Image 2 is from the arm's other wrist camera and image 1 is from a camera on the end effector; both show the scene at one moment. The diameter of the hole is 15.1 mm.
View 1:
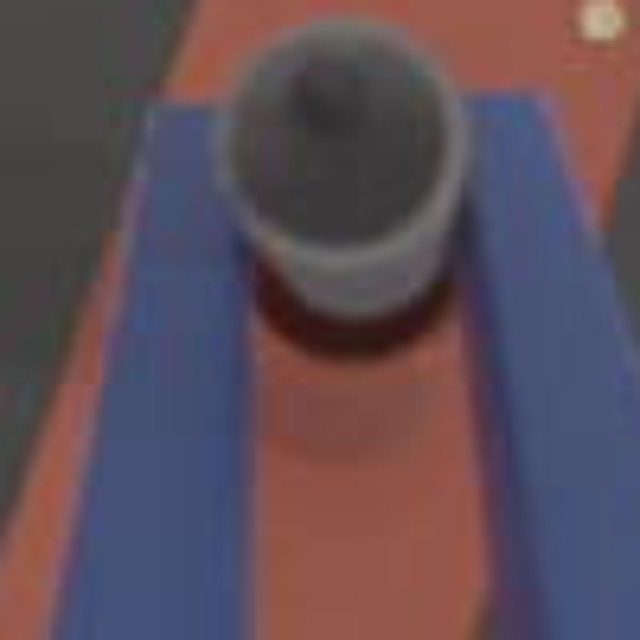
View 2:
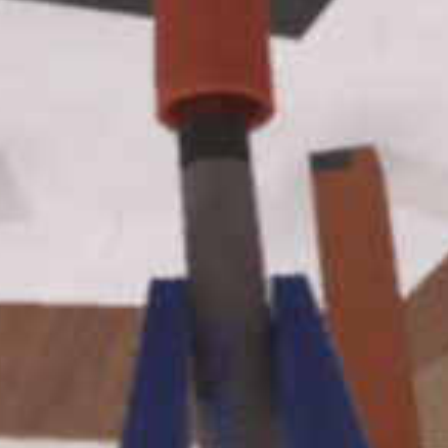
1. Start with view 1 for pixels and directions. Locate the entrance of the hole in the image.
(350,252)
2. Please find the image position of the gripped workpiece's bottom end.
(358,235)
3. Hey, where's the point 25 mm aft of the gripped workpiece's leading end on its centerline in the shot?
(353,208)
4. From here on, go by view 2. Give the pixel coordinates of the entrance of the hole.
(215,115)
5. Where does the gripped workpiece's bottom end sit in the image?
(212,127)
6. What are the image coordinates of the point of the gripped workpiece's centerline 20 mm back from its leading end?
(222,243)
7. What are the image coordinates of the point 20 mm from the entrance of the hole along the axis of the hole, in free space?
(221,236)
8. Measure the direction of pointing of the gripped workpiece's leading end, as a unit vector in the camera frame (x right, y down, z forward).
[-0.04, -0.77, 0.64]
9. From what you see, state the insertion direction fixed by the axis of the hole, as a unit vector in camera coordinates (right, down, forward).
[-0.01, -0.83, 0.55]
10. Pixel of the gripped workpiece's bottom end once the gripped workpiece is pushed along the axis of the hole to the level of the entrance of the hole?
(211,117)
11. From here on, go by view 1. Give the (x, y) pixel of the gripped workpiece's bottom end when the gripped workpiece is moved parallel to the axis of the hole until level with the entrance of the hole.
(358,240)
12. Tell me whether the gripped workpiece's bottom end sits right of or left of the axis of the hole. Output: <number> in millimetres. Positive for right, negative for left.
1
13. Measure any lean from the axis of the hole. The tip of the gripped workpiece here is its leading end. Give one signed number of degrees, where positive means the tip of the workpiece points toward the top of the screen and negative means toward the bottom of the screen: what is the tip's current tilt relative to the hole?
6
